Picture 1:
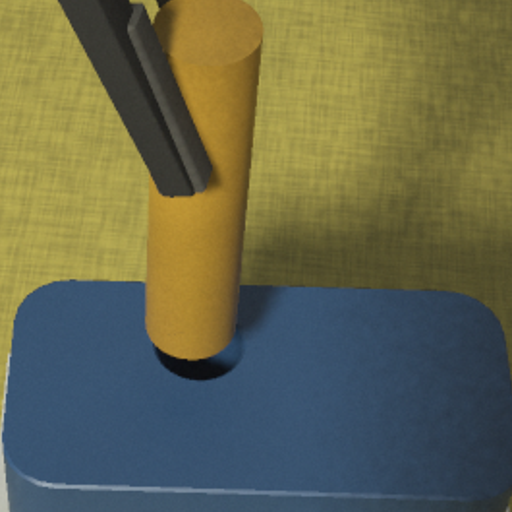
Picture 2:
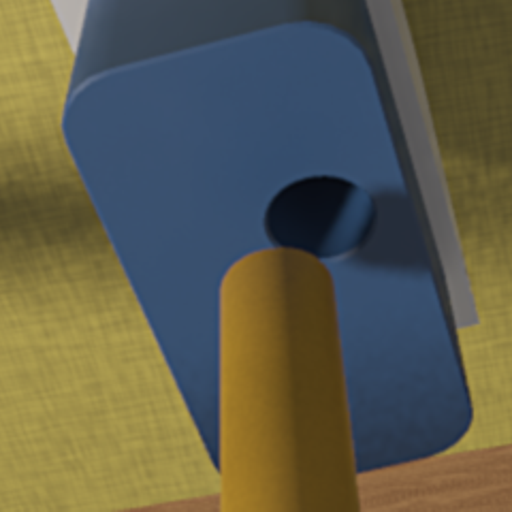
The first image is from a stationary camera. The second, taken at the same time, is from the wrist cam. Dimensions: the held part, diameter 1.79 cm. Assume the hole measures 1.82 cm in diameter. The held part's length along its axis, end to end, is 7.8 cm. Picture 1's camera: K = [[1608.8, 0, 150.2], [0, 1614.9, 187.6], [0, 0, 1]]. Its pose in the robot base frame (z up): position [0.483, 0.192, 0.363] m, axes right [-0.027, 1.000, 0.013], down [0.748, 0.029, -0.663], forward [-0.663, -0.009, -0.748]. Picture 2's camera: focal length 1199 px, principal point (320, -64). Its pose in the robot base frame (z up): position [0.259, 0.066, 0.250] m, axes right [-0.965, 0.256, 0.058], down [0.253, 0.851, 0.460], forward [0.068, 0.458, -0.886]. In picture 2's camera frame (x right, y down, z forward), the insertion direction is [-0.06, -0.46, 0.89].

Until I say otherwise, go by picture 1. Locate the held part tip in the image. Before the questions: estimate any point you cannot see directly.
(190, 322)
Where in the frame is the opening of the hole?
(199, 342)
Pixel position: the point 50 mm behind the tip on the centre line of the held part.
(201, 146)
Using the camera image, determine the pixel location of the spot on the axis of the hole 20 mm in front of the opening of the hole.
(202, 282)
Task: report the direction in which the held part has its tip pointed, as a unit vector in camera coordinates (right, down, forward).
[-0.02, 0.67, 0.74]
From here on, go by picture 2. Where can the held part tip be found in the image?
(277, 291)
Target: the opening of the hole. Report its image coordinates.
(321, 220)
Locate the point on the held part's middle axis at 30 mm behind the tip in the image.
(287, 452)
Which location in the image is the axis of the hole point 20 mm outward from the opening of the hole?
(328, 306)
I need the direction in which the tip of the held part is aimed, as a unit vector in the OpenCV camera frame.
[-0.07, -0.46, 0.88]
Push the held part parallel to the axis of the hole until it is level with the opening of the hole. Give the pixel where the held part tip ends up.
(275, 221)
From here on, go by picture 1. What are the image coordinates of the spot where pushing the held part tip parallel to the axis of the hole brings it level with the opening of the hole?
(188, 371)
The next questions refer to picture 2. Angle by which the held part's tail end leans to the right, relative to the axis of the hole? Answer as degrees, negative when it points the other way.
0.8
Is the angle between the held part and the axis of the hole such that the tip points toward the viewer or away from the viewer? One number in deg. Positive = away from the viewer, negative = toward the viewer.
-0.1
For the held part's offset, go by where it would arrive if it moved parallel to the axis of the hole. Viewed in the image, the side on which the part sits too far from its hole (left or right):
Left
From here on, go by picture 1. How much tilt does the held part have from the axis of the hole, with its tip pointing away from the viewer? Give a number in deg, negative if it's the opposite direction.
-0.8
